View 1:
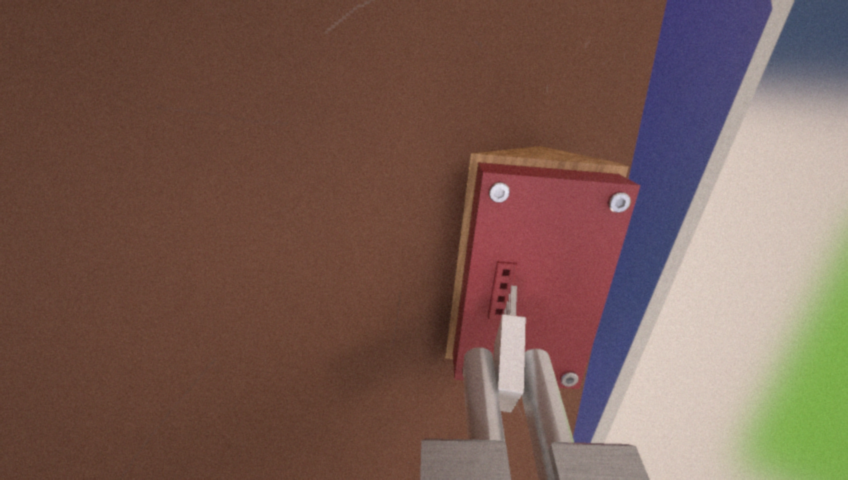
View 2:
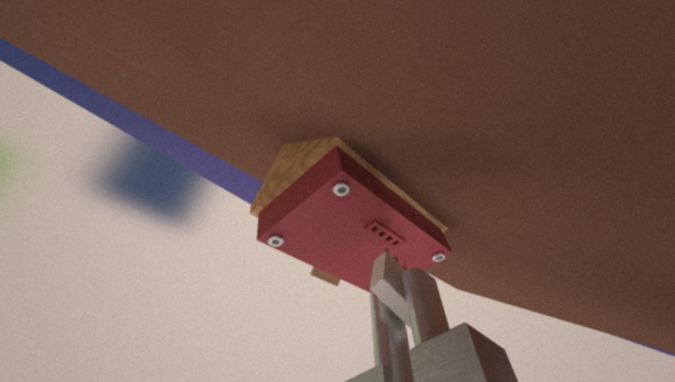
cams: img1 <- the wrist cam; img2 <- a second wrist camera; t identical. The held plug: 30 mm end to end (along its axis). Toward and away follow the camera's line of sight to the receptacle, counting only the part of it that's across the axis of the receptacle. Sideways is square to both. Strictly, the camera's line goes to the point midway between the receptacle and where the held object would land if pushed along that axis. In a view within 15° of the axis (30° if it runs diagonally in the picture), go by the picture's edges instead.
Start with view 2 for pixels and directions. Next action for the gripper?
Swing the held plug's tail end 8.3° right and 32.3° farther from the camera, pivoting on its tip. Roll it 3.7° clockwise, as seen from its tail end. Move the held plug 2.3 mm left and 4.0 mm closer to the camera. Then guide it straight in.
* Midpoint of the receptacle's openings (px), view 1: (502, 293)
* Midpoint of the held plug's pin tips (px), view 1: (510, 299)
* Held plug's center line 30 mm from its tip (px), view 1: (505, 400)
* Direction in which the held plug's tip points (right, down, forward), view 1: [0.16, -0.81, 0.56]
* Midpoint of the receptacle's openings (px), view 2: (385, 236)
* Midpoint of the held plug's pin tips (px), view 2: (399, 262)
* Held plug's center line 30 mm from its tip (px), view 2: (399, 305)
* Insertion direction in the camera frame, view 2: [-0.13, -0.68, 0.73]
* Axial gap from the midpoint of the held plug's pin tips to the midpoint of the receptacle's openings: 11.4 mm
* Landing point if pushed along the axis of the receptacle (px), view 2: (392, 240)
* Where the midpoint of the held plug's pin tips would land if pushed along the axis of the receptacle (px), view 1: (504, 281)

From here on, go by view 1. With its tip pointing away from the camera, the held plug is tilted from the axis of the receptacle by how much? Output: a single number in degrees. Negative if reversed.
-27.9

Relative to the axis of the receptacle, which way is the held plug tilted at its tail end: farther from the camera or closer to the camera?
Farther
